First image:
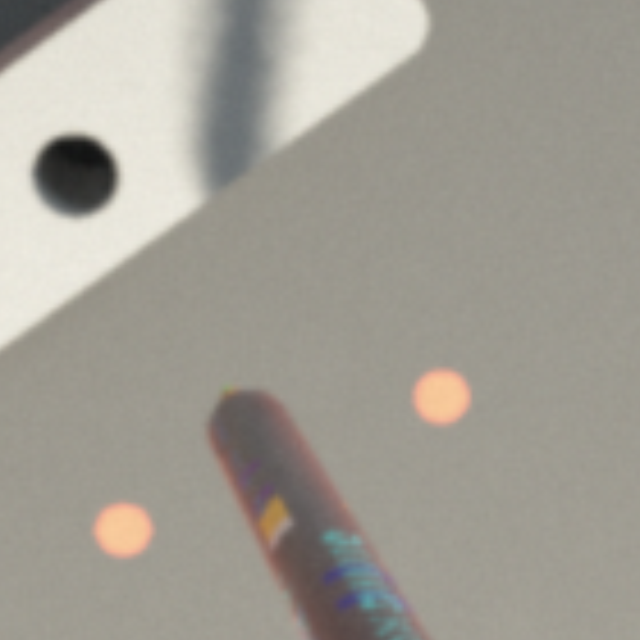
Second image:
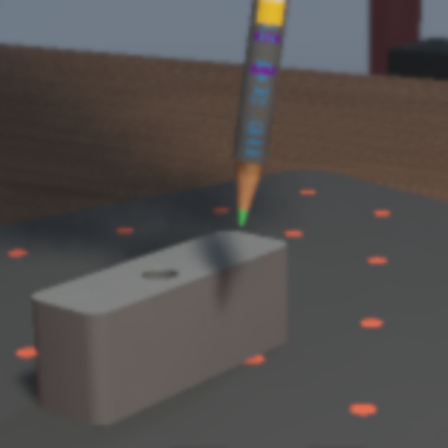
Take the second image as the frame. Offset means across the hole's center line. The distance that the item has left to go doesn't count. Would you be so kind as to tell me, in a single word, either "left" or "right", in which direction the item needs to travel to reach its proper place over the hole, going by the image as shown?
left
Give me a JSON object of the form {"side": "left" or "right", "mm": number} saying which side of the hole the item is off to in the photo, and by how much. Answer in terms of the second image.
{"side": "right", "mm": 18.4}
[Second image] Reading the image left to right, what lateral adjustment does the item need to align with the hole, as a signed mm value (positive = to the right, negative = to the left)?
-18.4 mm
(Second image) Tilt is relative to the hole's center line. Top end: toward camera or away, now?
away
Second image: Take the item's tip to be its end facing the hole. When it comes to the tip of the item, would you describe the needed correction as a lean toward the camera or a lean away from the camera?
Away
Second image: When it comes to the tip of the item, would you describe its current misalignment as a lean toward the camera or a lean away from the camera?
Toward
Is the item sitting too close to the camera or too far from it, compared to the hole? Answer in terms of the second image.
Too close
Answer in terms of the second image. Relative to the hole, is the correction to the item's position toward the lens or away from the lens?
Away from the lens
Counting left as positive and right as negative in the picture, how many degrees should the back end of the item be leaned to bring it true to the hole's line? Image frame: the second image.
8°
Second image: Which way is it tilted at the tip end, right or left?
left
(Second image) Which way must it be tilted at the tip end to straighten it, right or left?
right
